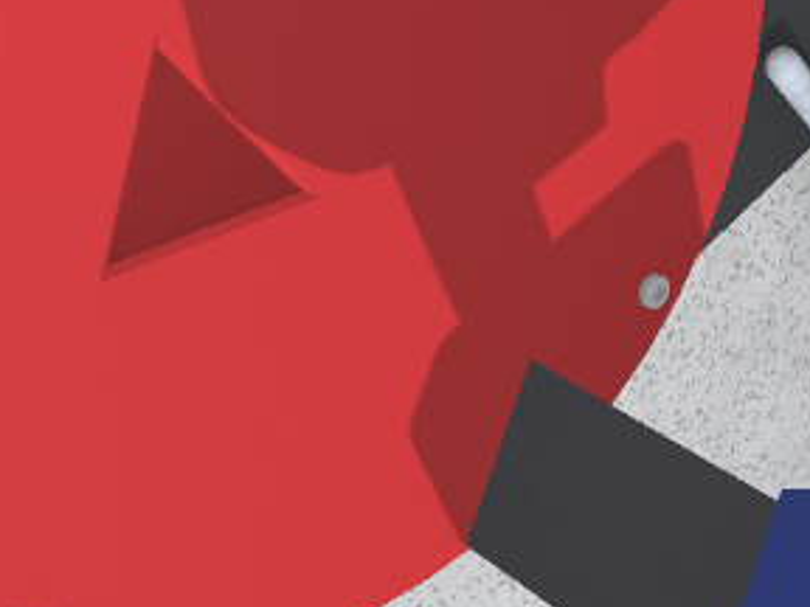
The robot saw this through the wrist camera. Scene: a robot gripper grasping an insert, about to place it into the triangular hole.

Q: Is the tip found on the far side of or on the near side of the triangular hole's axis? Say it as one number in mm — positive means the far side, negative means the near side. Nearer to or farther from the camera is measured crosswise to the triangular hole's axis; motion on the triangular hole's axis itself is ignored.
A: 24
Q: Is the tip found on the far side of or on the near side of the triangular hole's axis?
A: far side
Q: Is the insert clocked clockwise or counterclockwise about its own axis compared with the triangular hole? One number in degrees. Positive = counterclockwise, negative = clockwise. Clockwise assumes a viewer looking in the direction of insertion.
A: -0.9
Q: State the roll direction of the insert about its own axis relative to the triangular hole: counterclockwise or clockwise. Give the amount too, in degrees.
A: 0.9° clockwise
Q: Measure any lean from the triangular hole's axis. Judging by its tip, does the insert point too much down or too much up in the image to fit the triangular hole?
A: up
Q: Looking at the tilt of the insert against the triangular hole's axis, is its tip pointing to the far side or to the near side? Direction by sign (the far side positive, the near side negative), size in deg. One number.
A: -1.5
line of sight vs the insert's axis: 52.7°
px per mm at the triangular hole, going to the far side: 8.7
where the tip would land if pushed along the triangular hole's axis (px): [317, 324]
